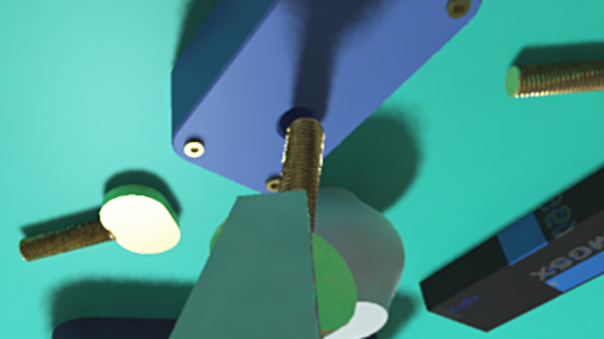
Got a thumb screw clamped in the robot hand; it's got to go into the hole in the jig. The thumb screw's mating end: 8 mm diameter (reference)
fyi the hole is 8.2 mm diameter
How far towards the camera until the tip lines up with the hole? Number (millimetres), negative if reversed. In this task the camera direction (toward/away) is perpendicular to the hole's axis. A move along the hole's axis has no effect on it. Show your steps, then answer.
Tip at (306, 131), hole at (298, 124)
Gap along the axis ≈ 2.4 mm
Pushed straight in, it lands at (304, 124)
Its miss has a component of 1.2 px away from the camera
Scale that way ≈ 3.43 px/mm
Offset = 1.2 / 3.43 = 0.3 mm
Answer: +0.3
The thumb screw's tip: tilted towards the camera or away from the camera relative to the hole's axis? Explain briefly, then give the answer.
Tip at (306, 131)
10 mm back along its center line: (302, 161)
If it were straight, that would be at (313, 164)
The difference has a component of 4.5 px towards the camera
At about 3.37 px/mm, that's 4.5 / 3.37 = 1.3 mm
Its rear end leans asin(1.3 / 10) = 7° that way, so its tip points away from the camera
Answer: Away
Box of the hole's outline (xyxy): [279, 109, 316, 138]
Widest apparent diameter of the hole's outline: 37 px
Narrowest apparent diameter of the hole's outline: 28 px
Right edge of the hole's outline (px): (316, 120)
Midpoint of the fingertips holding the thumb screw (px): (283, 254)
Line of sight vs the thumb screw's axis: 37 degrees
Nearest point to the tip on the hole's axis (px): (299, 131)
